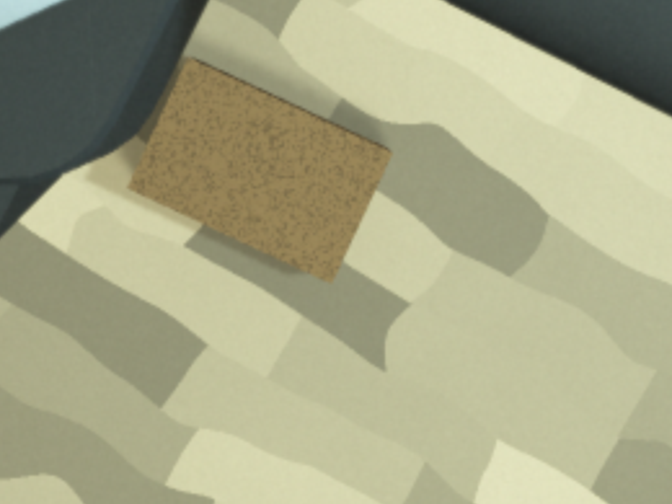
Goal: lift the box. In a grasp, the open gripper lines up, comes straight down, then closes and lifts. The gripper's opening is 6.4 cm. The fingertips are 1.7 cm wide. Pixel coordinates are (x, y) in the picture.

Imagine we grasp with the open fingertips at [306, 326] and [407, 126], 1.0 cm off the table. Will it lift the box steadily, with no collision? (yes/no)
yes
